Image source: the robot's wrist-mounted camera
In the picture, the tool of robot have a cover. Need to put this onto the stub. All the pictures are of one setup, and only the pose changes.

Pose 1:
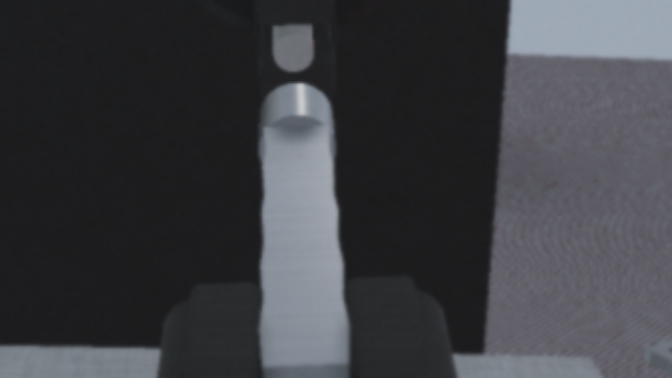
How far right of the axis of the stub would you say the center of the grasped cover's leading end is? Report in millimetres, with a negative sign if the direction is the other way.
0.0
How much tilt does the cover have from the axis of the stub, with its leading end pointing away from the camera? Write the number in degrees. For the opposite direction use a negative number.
0.0
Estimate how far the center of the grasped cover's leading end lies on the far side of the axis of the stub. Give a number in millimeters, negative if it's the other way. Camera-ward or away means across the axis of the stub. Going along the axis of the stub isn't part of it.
0.0
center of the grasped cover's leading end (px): [296, 115]

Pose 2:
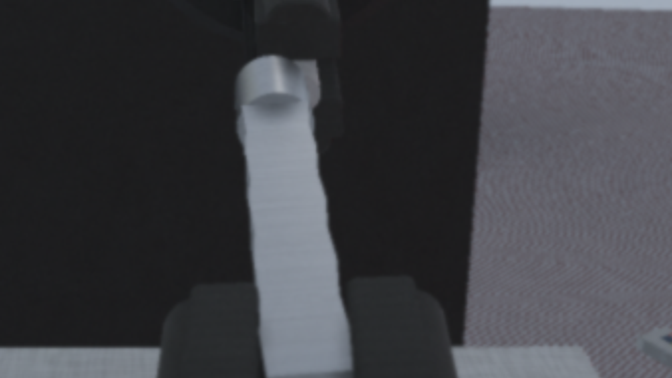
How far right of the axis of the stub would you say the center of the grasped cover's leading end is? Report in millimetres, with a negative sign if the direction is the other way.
-4.4
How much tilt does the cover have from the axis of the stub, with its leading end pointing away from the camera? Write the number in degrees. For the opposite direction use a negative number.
-2.7
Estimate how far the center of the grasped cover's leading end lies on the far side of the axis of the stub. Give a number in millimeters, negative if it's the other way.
-3.5
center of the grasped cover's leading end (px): [271, 87]

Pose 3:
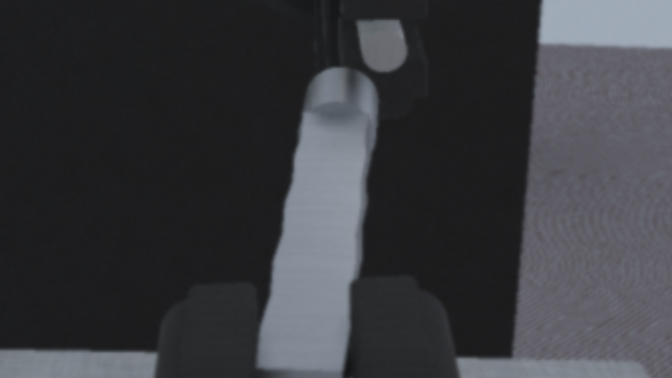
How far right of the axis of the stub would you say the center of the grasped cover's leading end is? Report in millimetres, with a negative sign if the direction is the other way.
-8.3
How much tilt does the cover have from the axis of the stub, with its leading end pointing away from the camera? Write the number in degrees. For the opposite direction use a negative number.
-1.2
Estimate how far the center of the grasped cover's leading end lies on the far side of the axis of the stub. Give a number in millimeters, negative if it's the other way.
4.4
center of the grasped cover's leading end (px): [342, 99]

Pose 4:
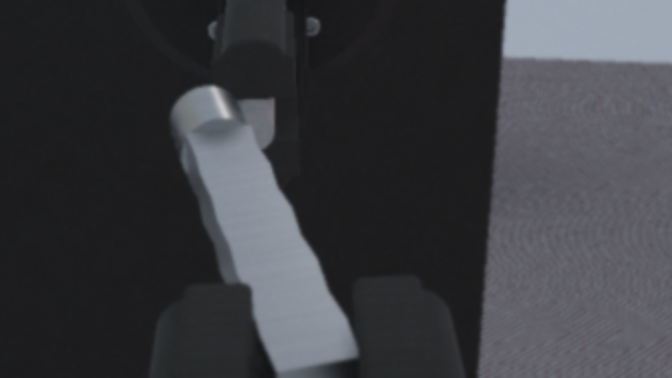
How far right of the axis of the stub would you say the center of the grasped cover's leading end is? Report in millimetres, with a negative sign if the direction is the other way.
-8.0
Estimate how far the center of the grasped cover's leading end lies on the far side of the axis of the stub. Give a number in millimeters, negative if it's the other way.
-5.4
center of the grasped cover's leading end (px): [205, 119]

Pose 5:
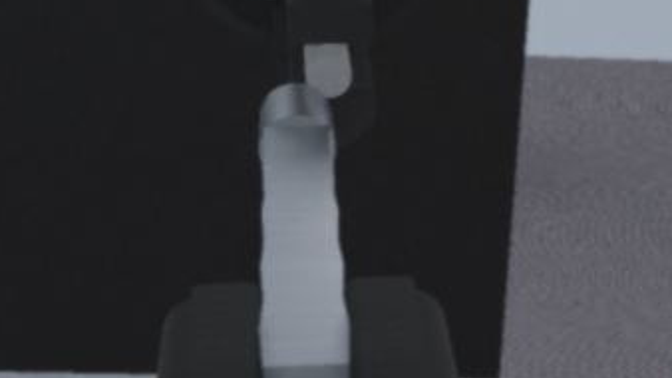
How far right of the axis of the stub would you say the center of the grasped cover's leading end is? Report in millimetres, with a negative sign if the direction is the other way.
-5.9
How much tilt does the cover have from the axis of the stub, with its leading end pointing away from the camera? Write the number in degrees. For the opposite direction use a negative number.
0.0
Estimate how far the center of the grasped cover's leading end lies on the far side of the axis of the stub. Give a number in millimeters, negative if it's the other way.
6.5
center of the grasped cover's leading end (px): [296, 115]

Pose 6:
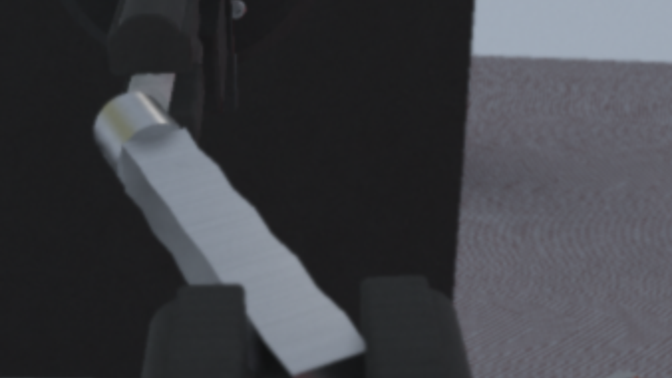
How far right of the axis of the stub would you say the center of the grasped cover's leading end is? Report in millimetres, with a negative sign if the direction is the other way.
-1.9
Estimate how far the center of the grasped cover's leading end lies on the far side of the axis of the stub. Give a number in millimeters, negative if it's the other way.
-2.6
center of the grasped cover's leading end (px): [129, 126]

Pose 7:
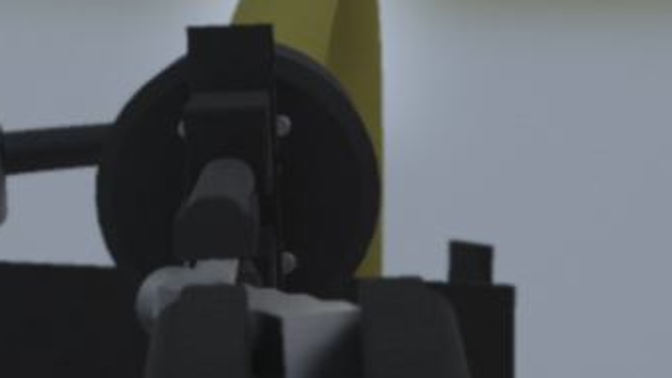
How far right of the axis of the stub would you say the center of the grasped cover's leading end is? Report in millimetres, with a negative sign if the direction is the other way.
-5.7
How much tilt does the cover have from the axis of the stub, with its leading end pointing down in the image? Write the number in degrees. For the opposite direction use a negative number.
9.4
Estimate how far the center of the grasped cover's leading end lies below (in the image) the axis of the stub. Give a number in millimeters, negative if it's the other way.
-0.1
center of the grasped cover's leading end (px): [171, 303]

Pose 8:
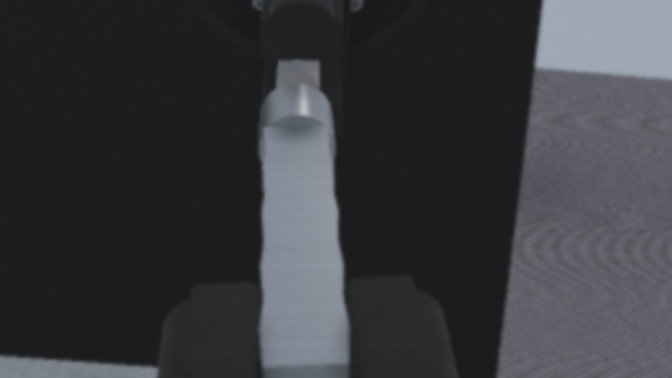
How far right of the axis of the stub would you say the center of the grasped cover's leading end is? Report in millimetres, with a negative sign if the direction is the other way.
0.0
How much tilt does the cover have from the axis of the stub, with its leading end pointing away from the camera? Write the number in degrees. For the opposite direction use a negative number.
0.0
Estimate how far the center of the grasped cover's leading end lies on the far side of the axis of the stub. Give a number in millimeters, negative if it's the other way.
0.0
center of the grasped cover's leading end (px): [296, 115]
